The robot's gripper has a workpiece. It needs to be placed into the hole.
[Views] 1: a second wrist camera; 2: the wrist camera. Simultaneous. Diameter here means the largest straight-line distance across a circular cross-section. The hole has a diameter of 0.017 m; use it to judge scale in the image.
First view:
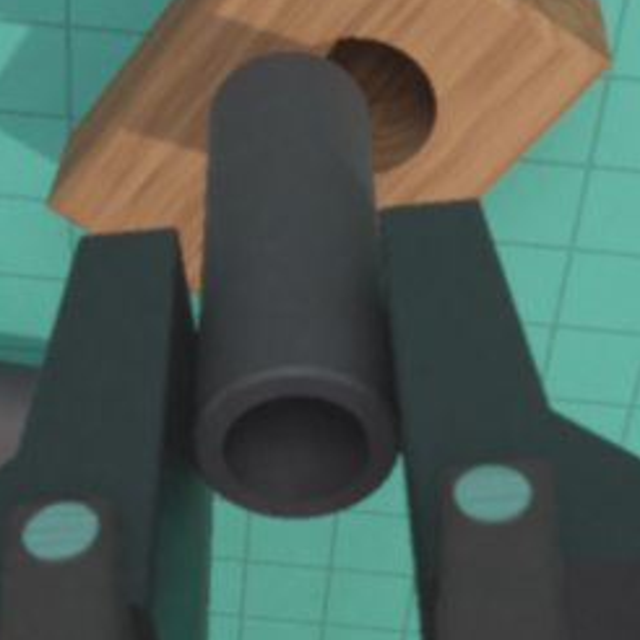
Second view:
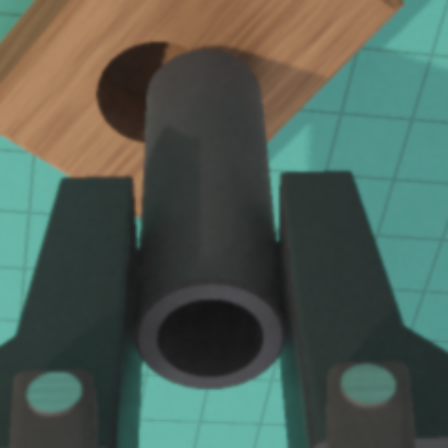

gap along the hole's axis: 2 mm
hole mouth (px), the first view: [354, 108]
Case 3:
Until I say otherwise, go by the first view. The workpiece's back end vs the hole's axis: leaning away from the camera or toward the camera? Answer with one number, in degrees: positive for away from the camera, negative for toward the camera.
-1
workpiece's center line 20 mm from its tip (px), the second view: [206, 182]
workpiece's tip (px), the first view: [288, 120]
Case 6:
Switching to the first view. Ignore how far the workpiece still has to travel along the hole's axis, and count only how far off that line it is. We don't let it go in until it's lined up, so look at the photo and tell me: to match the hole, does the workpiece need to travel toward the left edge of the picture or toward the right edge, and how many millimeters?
Toward the right edge, 7 mm
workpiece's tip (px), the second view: [204, 100]
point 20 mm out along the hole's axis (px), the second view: [165, 175]
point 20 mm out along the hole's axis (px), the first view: [347, 221]
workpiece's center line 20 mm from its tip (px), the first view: [291, 234]
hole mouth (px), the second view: [156, 94]
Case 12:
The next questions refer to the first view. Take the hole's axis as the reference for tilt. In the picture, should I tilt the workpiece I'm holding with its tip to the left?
No
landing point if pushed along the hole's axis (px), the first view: [290, 110]
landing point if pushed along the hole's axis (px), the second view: [203, 92]
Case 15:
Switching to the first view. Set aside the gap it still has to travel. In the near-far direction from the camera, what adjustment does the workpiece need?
Move it nearer the camera.
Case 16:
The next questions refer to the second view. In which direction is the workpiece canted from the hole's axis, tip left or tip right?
right
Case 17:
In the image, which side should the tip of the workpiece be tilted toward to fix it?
Left
